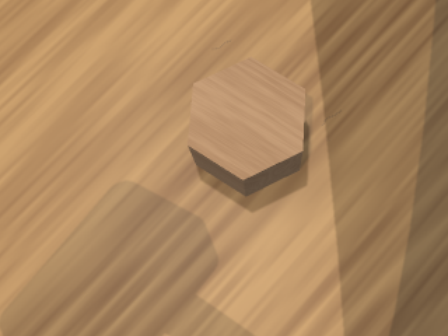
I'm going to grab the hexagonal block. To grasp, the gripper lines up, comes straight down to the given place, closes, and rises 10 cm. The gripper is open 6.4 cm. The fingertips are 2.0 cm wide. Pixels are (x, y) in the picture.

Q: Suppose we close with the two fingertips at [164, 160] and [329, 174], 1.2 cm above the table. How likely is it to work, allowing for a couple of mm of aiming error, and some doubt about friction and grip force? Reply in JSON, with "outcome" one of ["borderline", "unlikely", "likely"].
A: {"outcome": "likely"}
